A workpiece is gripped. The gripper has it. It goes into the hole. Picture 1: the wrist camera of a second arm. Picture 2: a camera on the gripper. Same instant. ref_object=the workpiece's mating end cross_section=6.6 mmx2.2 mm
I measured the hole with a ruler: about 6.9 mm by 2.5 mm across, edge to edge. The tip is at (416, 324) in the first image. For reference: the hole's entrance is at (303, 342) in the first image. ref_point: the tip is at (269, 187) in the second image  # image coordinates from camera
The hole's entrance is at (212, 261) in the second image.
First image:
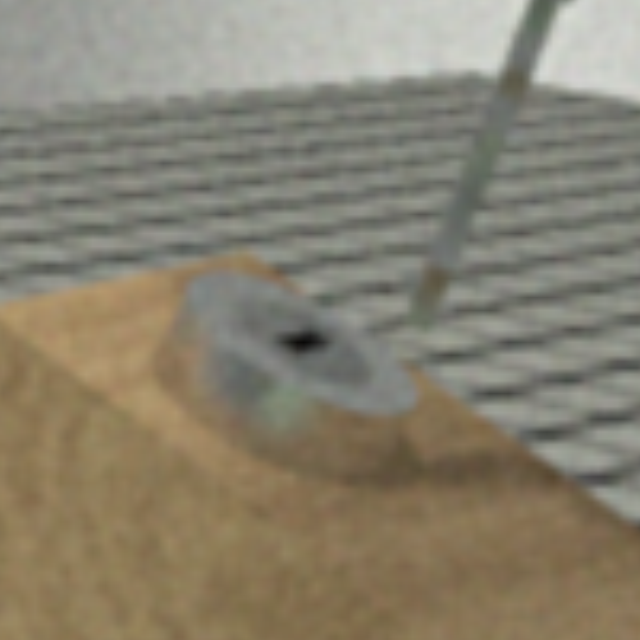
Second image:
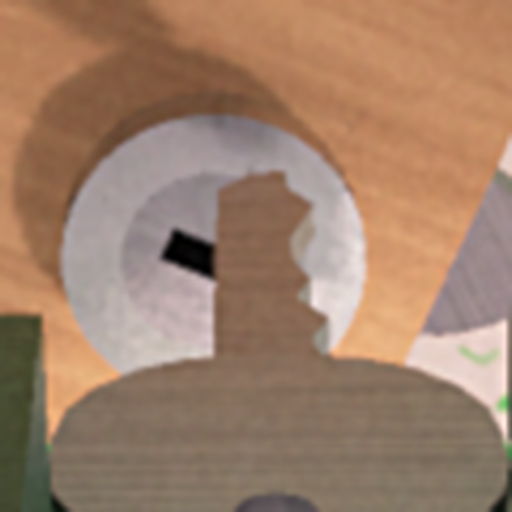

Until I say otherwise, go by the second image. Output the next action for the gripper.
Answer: Tilt the workpiece's back end 3° to the right and 6° toward the viewer, pivoting on its tip. Twist it 25° clockwise, as seen from its back end. Move the workpiece 0.0044 m to the left and 0.0065 m away from the viewer. Then guide it straight in.
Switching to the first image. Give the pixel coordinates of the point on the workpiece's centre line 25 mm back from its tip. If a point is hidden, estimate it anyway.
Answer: (529, 40)
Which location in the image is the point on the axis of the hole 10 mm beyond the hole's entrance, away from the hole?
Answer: (358, 239)
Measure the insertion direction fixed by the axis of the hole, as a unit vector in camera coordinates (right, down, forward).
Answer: [-0.48, 0.81, 0.34]
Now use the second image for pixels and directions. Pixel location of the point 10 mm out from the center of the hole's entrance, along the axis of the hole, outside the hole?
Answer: (217, 305)
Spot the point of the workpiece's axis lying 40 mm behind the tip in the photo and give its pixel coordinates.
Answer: (275, 470)
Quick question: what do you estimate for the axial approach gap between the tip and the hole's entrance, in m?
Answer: 0.0070 m
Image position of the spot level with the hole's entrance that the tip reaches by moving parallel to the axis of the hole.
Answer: (264, 161)
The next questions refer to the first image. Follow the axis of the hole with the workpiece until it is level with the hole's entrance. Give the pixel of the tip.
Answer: (377, 396)
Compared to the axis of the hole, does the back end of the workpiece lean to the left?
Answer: yes
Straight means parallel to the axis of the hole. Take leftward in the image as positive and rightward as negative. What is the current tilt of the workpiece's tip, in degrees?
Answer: -6°
